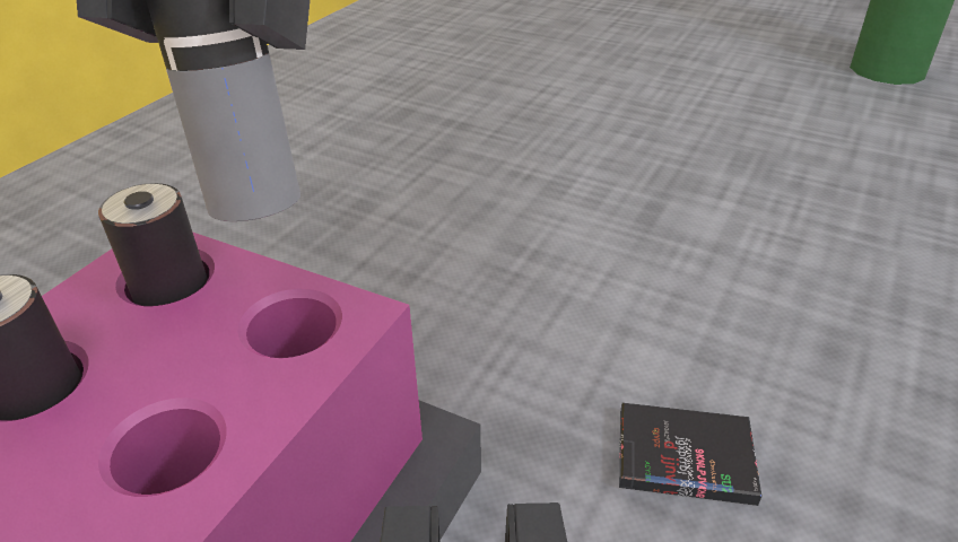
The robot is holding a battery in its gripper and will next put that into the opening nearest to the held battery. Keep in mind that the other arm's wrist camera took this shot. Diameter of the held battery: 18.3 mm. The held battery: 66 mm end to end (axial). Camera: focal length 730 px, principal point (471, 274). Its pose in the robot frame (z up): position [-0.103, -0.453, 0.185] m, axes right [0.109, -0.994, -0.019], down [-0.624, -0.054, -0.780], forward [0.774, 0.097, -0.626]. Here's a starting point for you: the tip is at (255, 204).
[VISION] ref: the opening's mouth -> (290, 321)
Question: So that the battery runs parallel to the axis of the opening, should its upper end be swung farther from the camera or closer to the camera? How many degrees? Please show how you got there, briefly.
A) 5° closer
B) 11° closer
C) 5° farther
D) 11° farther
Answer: If it were straight, the battery would be seen about 59° from end-on
It's seen about 70° from end-on
Its upper end leans 70 - 59 = 11° farther from the camera, so its tip points closer to the camera
Answer: B
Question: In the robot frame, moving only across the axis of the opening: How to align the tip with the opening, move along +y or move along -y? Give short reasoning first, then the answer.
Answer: Move right ≈ 1.4 mm, along [0.44, -0.90, 0.00]
Move farther from the camera ≈ 1.3 mm, along [0.90, 0.44, 0.00]
y: 1.4 × -0.9 + 1.3 × 0.44 = -0.7 mm
Answer: -y
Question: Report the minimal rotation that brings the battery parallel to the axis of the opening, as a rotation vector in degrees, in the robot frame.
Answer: [6, -10, 0]
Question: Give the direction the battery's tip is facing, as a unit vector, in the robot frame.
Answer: [-0.17, -0.10, -0.98]
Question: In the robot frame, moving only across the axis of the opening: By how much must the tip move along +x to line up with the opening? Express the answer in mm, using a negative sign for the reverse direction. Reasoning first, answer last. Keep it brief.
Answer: Move right ≈ 1.4 mm, along [0.44, -0.90, 0.00]
Move farther from the camera ≈ 1.3 mm, along [0.90, 0.44, 0.00]
x: 1.4 × 0.44 + 1.3 × 0.9 = 1.8 mm
Answer: 1.8
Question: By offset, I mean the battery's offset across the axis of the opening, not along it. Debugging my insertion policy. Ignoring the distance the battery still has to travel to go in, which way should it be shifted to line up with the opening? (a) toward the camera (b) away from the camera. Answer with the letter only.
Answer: b
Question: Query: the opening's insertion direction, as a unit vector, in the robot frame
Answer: [0.00, 0.00, -1.00]
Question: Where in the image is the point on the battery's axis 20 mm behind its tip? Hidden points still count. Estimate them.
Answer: (230, 105)
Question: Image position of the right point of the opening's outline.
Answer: (334, 311)
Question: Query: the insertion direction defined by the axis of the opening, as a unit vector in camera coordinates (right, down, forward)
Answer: [0.02, 0.78, 0.63]
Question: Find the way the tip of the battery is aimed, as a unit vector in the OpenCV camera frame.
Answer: [0.10, 0.88, 0.47]
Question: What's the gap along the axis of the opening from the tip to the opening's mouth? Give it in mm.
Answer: 33.5 mm
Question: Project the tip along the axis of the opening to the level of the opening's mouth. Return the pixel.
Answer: (285, 326)
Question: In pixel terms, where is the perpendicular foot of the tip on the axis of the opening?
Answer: (261, 199)
